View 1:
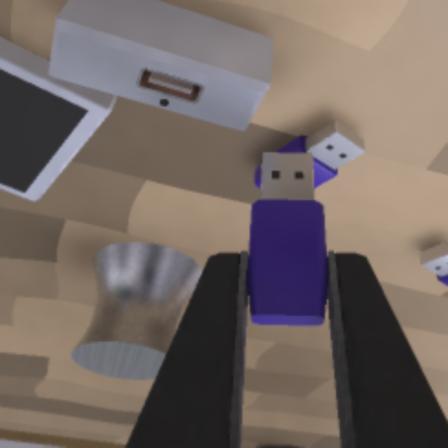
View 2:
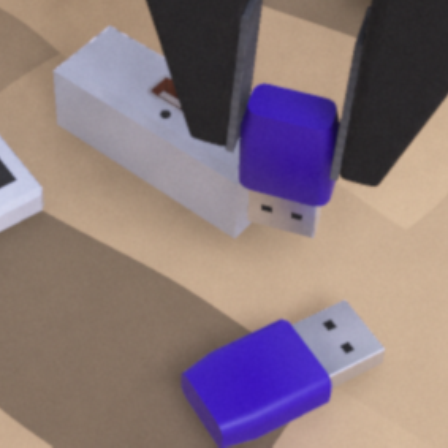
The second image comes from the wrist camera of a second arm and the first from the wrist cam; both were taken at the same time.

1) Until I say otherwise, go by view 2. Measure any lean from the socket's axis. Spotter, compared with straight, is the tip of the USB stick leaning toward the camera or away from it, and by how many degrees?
Away from the camera, 6°
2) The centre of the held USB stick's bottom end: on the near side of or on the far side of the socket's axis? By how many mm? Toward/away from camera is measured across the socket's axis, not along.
Near side, 28.4 mm
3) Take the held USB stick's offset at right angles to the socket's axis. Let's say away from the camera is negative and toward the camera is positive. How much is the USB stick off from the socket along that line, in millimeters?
+28.4 mm
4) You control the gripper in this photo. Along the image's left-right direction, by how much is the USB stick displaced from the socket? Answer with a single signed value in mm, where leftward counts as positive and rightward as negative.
-19.3 mm
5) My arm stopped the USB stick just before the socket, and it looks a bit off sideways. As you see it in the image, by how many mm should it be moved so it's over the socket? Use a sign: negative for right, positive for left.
+19.3 mm
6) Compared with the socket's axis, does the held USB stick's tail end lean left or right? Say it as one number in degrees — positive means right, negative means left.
-1
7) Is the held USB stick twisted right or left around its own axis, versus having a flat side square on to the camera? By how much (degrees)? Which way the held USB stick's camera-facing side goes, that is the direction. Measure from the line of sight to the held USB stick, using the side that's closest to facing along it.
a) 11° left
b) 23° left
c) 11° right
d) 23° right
a
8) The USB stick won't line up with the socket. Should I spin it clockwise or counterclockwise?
Spin it 22° clockwise.
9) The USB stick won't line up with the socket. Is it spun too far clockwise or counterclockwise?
It's spun 22° too far counterclockwise.
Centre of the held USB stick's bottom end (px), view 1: (287, 157)
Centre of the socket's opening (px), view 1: (170, 86)
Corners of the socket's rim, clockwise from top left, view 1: (143, 69), (201, 86), (195, 101), (138, 85)
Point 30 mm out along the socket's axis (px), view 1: (127, 221)
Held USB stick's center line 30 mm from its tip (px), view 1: (287, 301)
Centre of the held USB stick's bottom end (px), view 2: (283, 219)
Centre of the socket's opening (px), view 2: (183, 99)
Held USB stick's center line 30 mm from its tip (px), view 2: (291, 118)
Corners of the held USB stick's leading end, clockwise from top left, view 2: (254, 200), (320, 218), (313, 239), (247, 221)
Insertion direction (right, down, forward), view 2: [0.04, 0.73, 0.68]
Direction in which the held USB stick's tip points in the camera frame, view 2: [0.07, 0.65, 0.76]
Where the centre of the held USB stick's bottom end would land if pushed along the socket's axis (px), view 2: (283, 221)
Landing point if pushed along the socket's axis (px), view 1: (287, 155)
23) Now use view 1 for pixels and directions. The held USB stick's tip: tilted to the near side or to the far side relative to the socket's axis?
Near side
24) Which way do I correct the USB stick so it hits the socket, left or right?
left
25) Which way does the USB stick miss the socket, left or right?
right
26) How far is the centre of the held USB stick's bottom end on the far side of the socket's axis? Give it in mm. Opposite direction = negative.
18.7
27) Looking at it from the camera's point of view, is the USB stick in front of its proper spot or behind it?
behind
